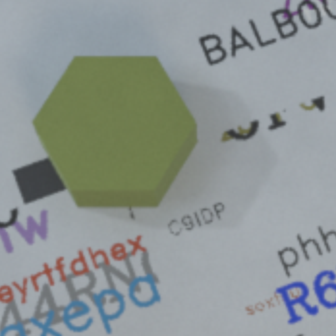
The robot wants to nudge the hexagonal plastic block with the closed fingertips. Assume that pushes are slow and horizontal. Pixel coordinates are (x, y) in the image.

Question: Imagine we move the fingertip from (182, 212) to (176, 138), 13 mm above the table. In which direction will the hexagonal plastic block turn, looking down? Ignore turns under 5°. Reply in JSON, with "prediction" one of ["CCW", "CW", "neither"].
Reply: {"prediction": "CCW"}
